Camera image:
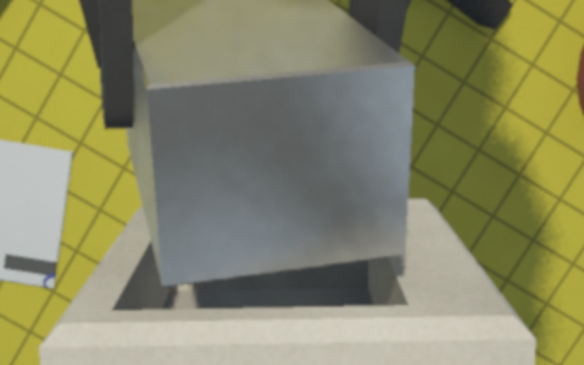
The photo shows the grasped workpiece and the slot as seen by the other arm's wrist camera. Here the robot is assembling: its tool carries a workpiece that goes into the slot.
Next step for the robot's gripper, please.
Swing the workpiece's rear end 13° to the far side, pivoting on its leading end. Twist it 14° clockwise, as seen from its rear end. Shift the workpiece 0.20 cm right and 0.24 cm to the far side. Then slide it straight in.
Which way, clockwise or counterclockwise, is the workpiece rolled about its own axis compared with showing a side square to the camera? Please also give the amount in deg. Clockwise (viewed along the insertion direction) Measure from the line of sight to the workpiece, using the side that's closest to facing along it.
Counterclockwise, 11°
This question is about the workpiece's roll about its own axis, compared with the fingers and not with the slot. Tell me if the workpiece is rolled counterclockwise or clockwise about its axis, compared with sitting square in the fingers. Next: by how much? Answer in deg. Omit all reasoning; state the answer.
0°
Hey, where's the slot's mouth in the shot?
(264, 250)
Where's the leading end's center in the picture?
(247, 194)
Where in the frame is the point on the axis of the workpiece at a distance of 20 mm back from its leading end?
(243, 47)
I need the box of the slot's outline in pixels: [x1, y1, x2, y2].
[111, 210, 408, 310]
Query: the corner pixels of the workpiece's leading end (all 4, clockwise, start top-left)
(127, 147), (306, 129), (405, 256), (162, 289)
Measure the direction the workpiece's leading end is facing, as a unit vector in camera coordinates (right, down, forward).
[0.01, 0.91, 0.41]
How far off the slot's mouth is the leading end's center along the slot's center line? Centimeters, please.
0.84 cm
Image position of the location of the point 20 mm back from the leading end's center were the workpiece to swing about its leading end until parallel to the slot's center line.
(244, 42)
